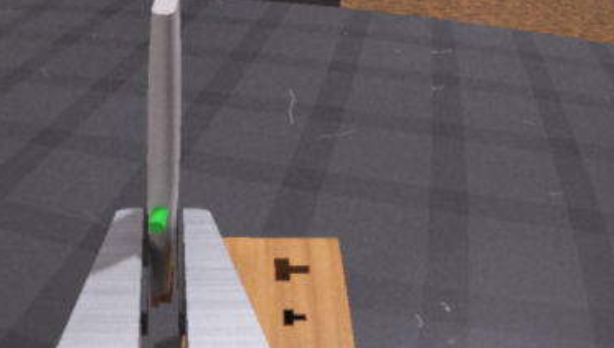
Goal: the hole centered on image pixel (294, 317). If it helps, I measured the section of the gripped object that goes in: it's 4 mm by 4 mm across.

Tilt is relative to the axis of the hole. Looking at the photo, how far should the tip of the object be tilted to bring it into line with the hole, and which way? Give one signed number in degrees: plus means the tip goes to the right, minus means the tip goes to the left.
4.1°
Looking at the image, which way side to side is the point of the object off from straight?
Left
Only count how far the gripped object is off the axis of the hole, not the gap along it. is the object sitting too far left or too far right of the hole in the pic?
too far left
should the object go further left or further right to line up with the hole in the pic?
further right
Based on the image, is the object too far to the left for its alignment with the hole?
Yes
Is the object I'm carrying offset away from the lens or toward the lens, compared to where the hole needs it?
It's offset away from the lens.
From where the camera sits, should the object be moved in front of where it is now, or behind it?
in front
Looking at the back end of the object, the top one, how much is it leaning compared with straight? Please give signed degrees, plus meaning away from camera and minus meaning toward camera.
-5.6°
